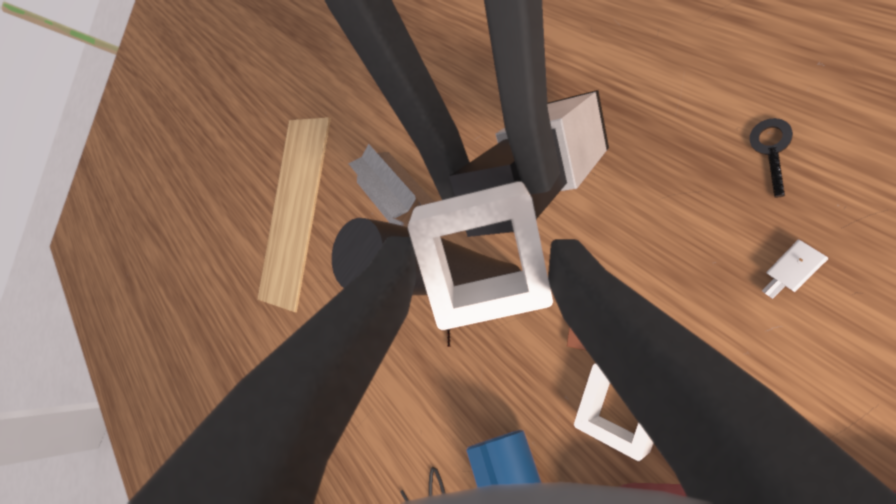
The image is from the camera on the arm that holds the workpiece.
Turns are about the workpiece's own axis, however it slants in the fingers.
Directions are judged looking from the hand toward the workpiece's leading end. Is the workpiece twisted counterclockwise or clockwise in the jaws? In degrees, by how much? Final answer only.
counterclockwise, 15 deg
